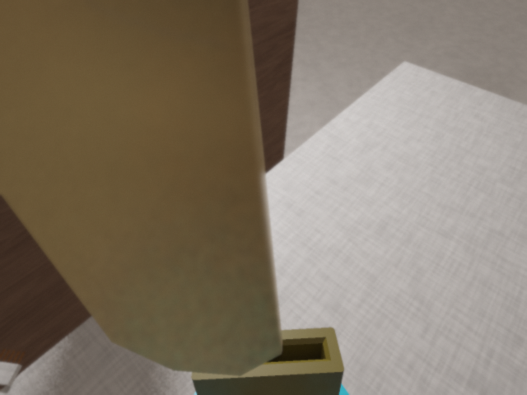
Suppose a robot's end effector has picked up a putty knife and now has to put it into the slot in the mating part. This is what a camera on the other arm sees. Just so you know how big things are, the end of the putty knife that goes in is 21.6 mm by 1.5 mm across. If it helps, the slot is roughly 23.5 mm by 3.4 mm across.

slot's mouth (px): (266, 351)
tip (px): (207, 370)
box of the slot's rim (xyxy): [207, 340, 326, 363]
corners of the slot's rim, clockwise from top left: (209, 347), (322, 340), (326, 357), (207, 363)
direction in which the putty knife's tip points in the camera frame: [0.10, 0.79, 0.61]
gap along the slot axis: 18 mm

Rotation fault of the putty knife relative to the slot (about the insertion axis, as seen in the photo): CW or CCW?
CW

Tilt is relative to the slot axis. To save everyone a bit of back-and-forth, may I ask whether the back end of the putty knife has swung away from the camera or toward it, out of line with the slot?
Toward

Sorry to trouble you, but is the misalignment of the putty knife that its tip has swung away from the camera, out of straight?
Yes

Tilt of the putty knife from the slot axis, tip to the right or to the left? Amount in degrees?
4 deg right

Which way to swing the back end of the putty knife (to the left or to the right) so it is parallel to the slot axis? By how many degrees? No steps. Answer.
4 deg right

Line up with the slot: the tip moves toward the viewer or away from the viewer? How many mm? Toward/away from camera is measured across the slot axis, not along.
11 mm away

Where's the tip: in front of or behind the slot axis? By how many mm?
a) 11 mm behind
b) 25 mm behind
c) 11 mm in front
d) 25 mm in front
c
